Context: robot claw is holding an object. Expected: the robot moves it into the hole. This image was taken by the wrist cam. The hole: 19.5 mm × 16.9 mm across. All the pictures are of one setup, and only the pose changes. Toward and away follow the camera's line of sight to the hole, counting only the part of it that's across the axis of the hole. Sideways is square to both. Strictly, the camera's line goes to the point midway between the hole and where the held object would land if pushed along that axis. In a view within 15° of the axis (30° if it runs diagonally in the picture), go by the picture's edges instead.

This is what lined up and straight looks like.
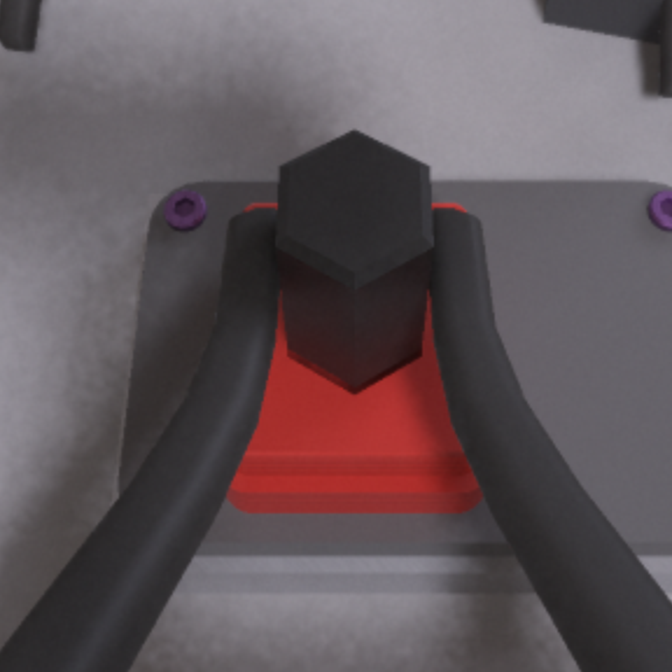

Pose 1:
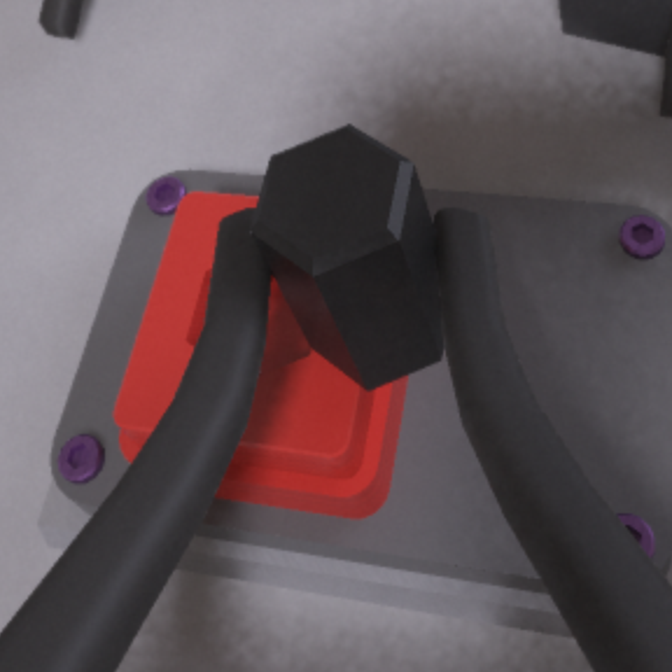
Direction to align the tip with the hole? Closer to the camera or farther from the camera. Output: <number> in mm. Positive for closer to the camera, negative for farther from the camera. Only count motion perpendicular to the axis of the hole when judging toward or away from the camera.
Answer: -10.0

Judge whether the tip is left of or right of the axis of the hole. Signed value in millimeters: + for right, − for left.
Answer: 13.9

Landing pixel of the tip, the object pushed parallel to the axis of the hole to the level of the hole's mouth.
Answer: [384, 324]

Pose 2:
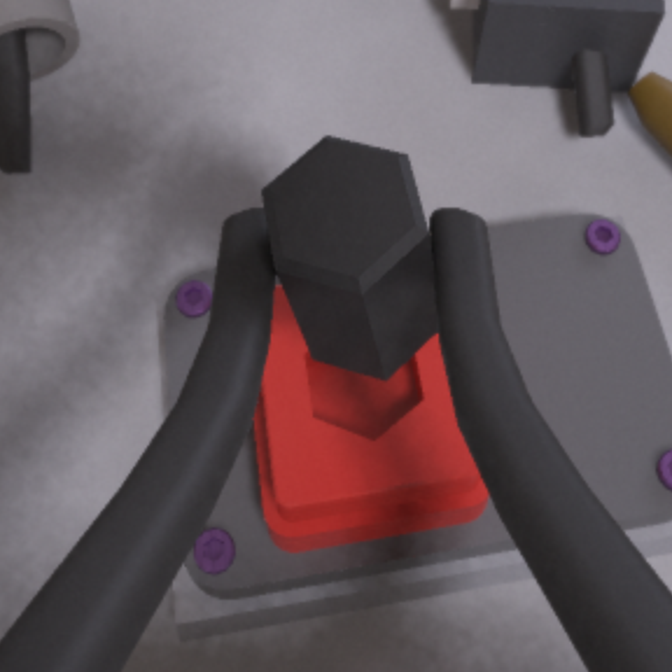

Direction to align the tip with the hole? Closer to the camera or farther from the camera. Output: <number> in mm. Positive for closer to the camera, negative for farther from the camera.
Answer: -4.1

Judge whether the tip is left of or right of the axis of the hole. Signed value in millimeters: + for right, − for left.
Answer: 0.8

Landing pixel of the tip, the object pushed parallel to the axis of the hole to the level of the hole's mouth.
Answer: [368, 403]

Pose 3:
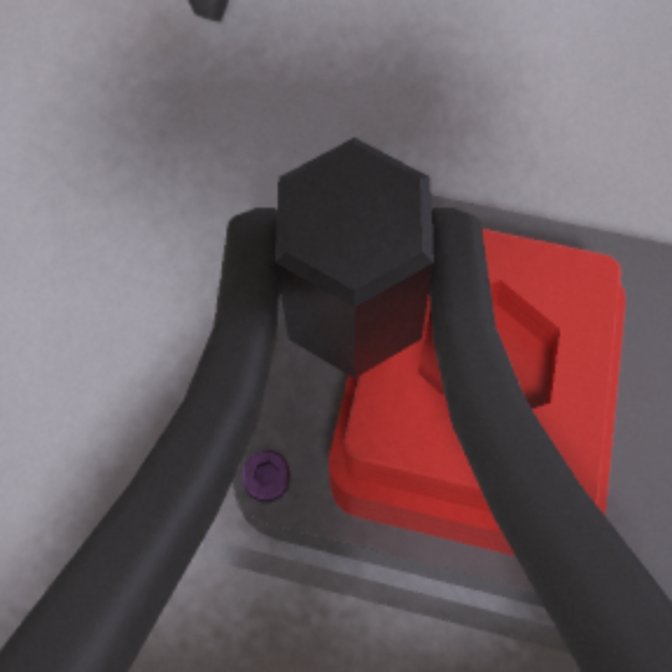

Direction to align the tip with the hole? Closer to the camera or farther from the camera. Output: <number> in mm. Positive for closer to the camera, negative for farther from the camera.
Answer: 2.5

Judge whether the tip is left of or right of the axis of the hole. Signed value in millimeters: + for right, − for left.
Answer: -17.6

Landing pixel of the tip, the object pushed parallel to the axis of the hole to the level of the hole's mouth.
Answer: [354, 312]

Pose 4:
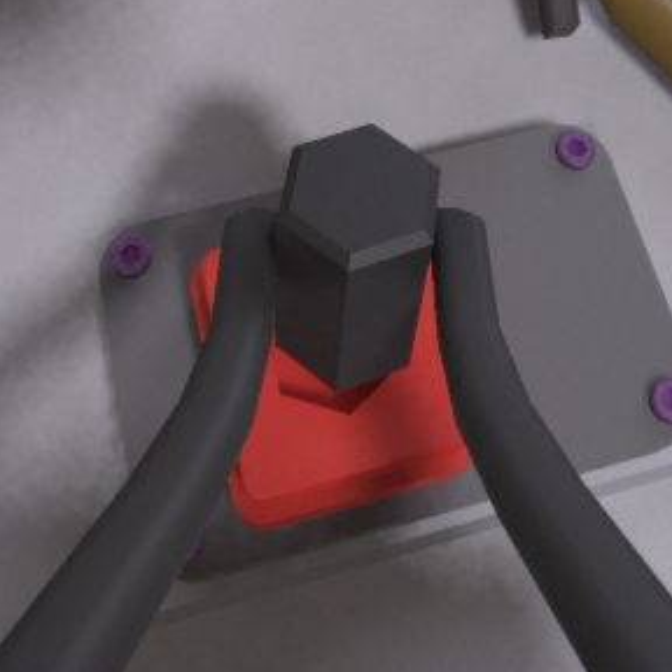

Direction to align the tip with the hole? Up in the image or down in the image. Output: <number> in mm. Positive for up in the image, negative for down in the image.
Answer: 1.1

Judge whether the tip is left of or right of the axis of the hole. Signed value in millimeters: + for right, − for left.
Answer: 1.5

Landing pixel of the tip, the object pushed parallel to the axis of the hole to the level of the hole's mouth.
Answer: [344, 350]

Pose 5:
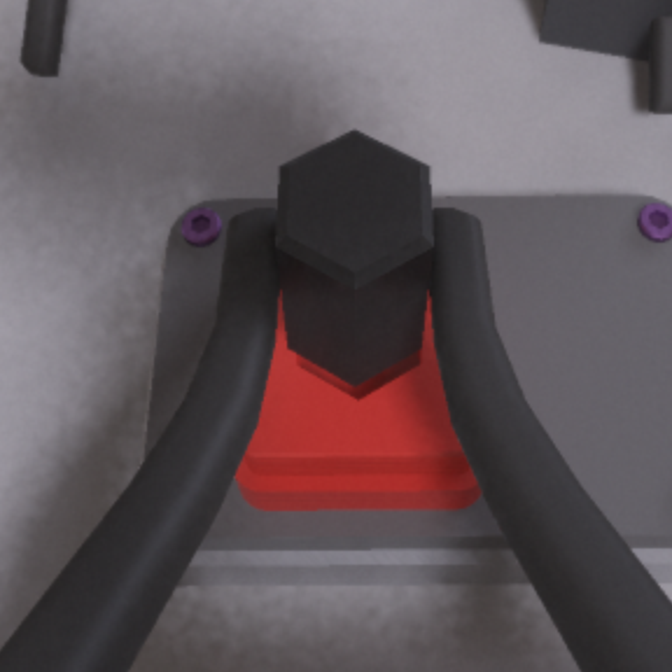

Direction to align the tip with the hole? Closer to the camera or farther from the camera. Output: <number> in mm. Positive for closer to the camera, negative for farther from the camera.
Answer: -3.4

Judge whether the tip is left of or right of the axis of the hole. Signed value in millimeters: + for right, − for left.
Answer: -0.4

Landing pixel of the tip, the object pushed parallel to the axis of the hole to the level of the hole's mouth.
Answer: [356, 353]

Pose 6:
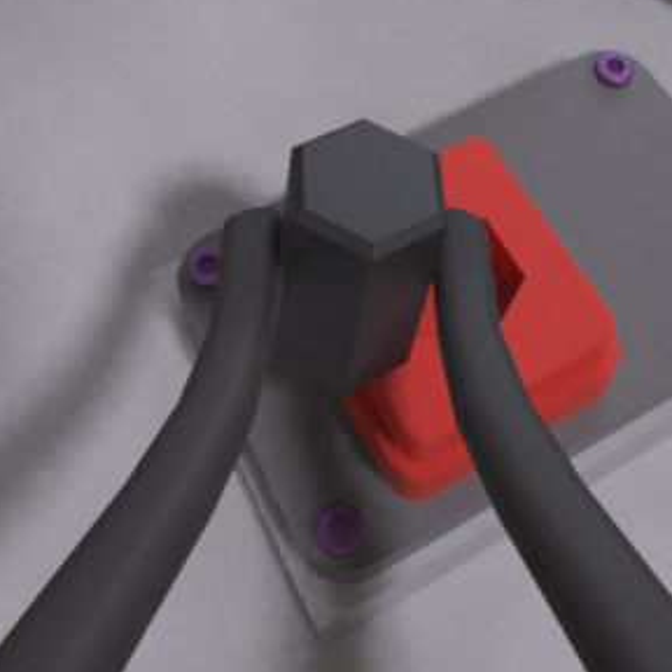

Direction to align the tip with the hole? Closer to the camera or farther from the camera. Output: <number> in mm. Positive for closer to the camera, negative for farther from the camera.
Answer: -9.8

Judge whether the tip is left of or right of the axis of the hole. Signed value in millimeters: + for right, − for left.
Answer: -14.0

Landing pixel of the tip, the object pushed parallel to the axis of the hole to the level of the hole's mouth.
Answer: [338, 339]

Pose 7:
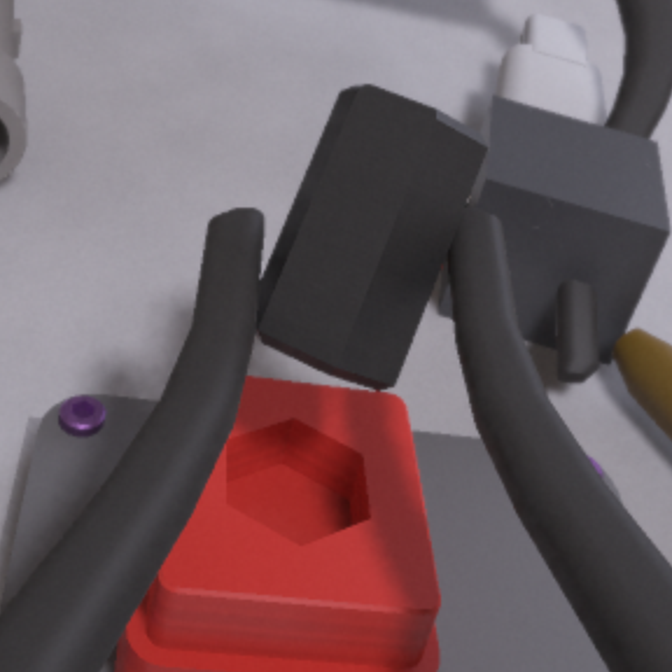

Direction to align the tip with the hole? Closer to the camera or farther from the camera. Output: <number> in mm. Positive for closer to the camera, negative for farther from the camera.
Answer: -0.4

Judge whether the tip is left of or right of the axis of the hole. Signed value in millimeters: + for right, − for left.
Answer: -1.7

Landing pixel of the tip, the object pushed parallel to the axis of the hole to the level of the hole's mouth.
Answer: [283, 476]
